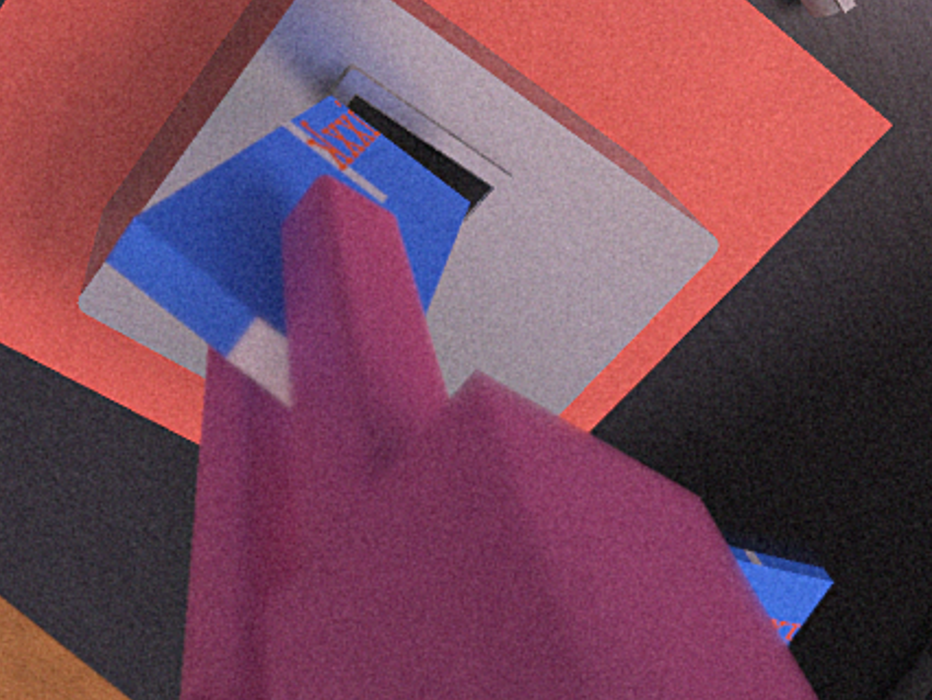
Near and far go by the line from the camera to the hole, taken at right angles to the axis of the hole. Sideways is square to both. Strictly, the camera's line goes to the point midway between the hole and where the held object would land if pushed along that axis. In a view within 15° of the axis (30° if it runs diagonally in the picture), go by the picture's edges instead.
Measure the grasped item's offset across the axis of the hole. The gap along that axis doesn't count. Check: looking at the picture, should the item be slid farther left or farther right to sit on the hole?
Farther right

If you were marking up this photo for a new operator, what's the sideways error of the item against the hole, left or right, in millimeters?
Left, 3 mm

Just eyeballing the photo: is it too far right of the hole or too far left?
It's too far left.

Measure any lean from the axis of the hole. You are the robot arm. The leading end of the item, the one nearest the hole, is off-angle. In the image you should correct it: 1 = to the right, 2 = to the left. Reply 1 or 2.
2

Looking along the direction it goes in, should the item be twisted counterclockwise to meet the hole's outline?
No.

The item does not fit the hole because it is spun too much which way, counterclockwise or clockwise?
counterclockwise

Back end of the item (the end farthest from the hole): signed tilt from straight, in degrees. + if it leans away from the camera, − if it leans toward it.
-17°

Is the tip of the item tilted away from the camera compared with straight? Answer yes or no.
yes

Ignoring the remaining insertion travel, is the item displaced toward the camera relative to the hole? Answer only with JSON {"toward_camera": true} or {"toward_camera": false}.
{"toward_camera": true}

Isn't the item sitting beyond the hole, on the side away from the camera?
No

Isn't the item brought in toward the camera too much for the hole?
Yes
